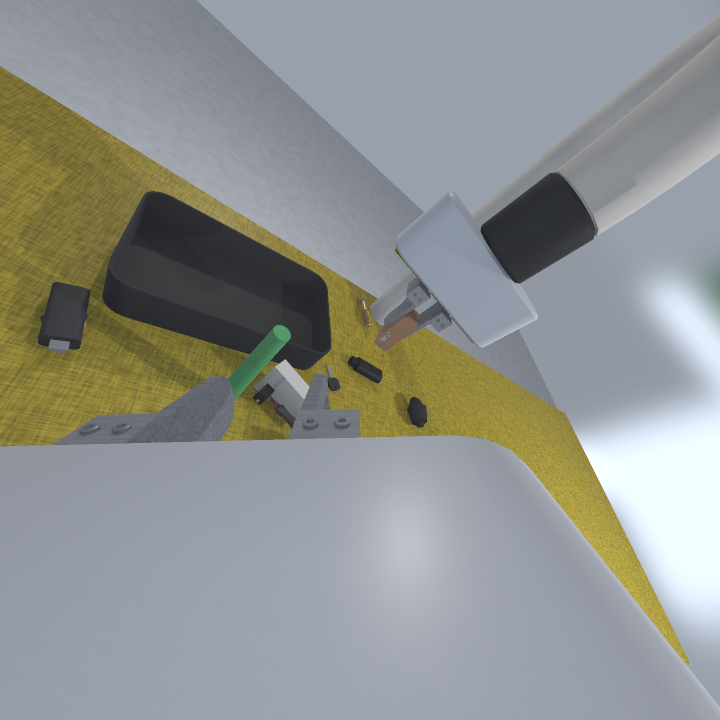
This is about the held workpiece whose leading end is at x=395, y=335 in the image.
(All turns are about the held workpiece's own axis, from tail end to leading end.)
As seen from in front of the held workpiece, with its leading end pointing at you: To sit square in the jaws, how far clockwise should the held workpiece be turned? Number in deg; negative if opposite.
+4
